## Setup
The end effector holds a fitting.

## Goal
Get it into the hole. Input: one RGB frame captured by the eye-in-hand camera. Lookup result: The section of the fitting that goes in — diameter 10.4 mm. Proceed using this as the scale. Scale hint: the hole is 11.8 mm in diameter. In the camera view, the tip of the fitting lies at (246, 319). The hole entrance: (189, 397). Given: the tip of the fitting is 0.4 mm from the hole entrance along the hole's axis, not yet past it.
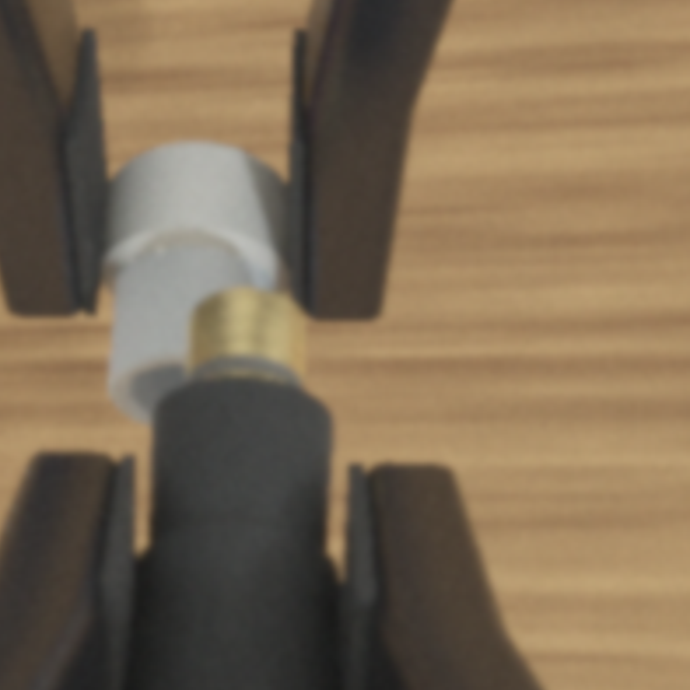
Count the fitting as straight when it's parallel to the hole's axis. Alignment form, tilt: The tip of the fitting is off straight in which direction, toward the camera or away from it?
The tip is off straight by 3.3° away from the camera.

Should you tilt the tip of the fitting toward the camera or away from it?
toward

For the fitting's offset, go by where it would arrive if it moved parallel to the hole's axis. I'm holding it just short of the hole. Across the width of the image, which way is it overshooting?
To the right.

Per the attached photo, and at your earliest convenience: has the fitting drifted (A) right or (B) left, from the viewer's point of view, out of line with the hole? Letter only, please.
A

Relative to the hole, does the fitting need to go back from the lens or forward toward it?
Back from the lens, 15.5 mm.

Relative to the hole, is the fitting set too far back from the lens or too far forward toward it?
Too far forward toward the lens, 15.5 mm.

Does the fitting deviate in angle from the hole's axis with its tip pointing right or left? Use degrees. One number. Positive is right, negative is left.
0.3
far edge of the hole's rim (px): (189, 426)
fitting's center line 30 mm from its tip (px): (234, 624)
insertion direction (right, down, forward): [0.03, -0.90, 0.44]
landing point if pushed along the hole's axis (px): (247, 315)
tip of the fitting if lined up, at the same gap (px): (189, 401)
